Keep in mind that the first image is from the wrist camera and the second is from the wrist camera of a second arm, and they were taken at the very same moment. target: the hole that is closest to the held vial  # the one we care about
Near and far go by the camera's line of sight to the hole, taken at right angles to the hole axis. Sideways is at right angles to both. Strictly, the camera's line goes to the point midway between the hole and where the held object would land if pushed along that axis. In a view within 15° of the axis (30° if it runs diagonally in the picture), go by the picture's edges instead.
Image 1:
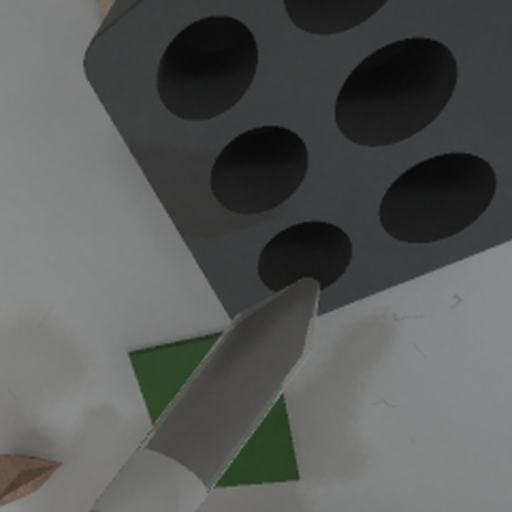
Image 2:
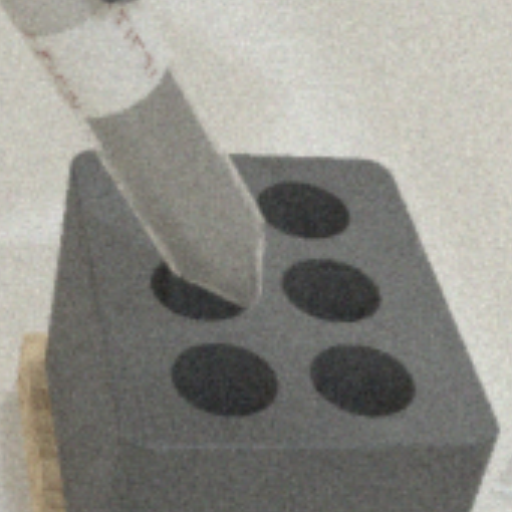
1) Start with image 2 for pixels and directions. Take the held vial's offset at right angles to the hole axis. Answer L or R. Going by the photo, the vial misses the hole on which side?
R

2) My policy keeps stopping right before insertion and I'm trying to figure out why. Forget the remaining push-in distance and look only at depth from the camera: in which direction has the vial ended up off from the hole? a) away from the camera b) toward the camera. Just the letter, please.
a

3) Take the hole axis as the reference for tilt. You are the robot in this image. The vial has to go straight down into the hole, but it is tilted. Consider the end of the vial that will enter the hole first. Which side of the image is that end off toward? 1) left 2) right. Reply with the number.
2

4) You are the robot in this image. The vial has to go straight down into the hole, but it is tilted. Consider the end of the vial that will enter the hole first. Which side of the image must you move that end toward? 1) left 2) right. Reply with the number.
1

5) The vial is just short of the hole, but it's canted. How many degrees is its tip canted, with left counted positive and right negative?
-29°

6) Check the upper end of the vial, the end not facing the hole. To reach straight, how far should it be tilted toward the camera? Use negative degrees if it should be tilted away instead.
-16°

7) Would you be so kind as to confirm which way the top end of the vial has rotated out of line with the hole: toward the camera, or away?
Toward
